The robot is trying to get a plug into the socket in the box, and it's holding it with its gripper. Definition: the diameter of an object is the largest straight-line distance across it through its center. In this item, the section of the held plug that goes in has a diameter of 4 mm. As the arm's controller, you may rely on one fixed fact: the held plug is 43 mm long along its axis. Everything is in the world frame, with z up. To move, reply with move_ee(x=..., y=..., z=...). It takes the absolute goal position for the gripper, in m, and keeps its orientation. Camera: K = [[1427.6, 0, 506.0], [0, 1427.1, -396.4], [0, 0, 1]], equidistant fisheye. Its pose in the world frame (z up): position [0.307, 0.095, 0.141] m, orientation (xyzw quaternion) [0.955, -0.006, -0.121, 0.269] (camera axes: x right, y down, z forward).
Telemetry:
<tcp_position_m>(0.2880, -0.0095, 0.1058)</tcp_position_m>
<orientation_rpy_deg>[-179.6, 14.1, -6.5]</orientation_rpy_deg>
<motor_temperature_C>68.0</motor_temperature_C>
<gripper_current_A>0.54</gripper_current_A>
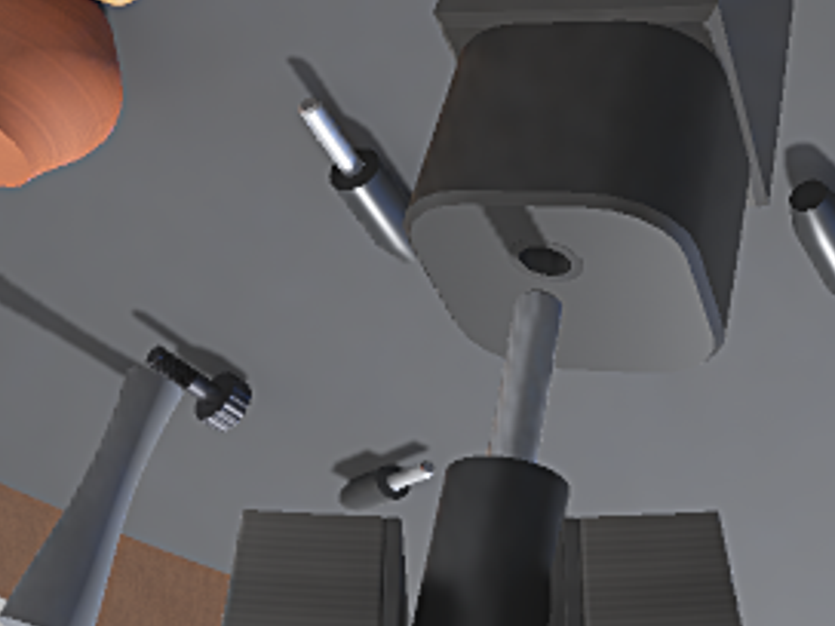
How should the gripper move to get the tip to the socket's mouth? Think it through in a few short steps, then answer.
Now at (0.2880, -0.0095, 0.1058)
Move by (0.0001, 0.0026, -0.0023)
x: 0.2880 + 0.0001 = 0.2881
y: -0.0095 + 0.0026 = -0.0069
z: 0.1058 - 0.0023 = 0.1035
Answer: move_ee(x=0.2881, y=-0.0069, z=0.1035)
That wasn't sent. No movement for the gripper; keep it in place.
move_ee(x=0.2880, y=-0.0095, z=0.1058)
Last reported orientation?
[-179.6, 14.1, -6.5]
